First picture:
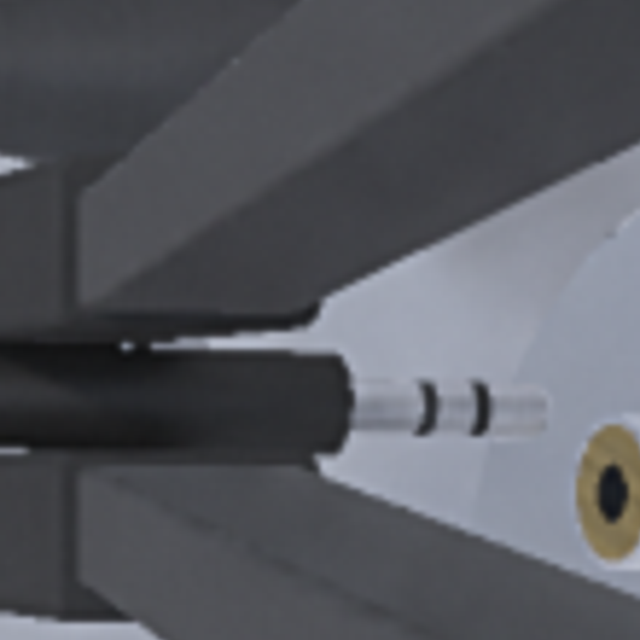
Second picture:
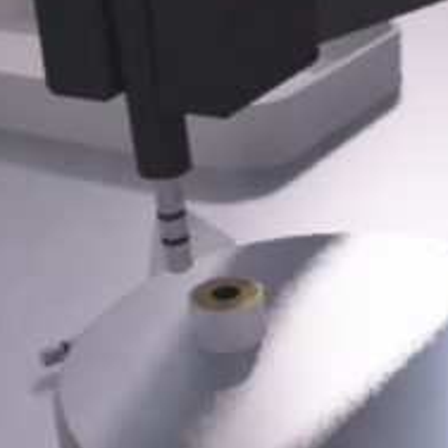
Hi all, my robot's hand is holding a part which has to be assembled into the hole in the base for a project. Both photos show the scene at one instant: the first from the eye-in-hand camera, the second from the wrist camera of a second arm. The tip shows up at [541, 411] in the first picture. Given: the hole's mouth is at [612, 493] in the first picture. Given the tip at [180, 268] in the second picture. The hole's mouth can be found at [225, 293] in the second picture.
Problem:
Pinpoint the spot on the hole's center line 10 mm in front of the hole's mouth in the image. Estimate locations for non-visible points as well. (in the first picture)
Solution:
[464, 492]
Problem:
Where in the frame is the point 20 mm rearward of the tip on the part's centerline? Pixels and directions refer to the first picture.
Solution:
[240, 402]
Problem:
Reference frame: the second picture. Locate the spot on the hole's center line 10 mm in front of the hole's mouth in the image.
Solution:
[218, 223]
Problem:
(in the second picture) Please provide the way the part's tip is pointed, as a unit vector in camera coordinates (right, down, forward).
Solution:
[0.06, 0.91, 0.42]
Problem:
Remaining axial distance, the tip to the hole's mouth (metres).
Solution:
0.0037 m
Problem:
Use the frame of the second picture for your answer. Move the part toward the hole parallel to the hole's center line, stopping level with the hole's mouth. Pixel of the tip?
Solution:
[182, 294]
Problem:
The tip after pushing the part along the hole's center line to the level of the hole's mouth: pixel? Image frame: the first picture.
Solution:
[595, 412]
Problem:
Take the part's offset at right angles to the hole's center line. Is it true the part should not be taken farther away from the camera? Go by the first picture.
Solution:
Yes
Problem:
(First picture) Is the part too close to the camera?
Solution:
No.
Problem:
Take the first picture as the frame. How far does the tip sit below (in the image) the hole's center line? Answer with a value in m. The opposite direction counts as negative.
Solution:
-0.0051
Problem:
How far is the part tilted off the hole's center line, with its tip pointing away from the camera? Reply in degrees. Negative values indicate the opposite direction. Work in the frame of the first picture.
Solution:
-1.3
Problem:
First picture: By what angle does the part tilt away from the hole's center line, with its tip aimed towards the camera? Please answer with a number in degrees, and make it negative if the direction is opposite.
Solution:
1.3
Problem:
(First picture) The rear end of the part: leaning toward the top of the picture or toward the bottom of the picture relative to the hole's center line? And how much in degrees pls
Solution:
1.1° up
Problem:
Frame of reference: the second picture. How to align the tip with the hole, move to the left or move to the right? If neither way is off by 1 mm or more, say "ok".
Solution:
right
